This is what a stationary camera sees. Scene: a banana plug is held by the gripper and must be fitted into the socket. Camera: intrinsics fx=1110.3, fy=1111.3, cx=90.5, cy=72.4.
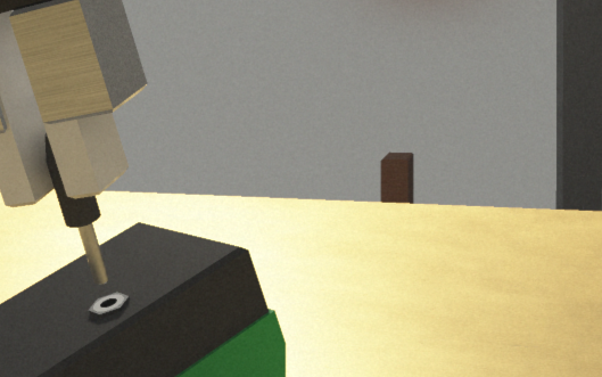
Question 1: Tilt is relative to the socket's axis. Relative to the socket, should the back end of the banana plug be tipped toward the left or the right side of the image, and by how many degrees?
Toward the left side, 3 degrees
